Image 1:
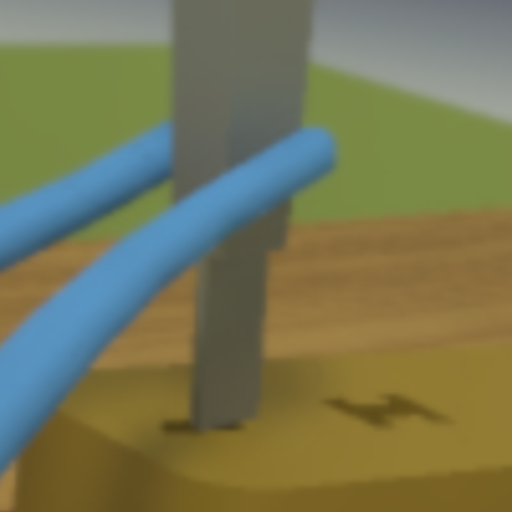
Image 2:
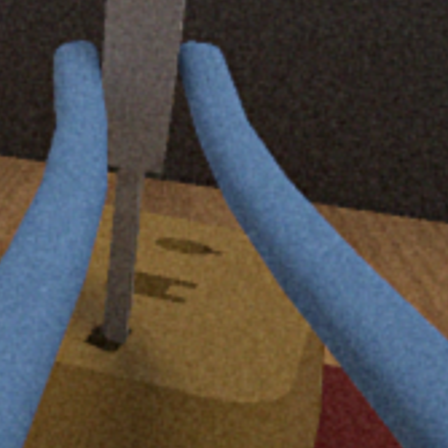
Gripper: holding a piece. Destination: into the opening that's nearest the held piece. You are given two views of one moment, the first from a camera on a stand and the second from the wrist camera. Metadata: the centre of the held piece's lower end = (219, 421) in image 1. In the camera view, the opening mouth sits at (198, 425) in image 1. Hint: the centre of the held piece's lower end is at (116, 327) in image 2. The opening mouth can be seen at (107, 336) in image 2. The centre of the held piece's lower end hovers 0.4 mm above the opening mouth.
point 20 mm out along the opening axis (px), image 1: (221, 228)
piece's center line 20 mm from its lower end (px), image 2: (134, 140)
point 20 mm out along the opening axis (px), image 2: (125, 143)
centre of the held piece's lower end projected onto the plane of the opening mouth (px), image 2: (115, 331)
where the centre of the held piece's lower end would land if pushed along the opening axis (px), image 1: (219, 425)

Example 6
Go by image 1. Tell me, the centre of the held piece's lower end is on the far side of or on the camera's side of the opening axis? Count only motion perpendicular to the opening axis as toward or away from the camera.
far side

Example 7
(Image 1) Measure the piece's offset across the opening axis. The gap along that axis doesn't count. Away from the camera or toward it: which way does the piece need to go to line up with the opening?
toward

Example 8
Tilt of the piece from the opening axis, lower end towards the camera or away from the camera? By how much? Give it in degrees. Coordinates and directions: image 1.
3 degrees away

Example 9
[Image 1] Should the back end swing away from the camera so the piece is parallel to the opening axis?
yes

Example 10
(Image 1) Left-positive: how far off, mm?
-2.0 mm

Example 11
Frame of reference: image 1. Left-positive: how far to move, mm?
2.0 mm

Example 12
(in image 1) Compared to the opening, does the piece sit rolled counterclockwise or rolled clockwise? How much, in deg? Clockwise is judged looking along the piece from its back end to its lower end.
9 degrees counterclockwise

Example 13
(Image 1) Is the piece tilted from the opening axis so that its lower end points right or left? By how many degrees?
3 degrees right

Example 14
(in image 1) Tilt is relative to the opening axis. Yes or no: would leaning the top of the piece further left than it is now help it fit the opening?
no

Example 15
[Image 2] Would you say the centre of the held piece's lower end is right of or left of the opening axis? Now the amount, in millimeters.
0.9 mm right
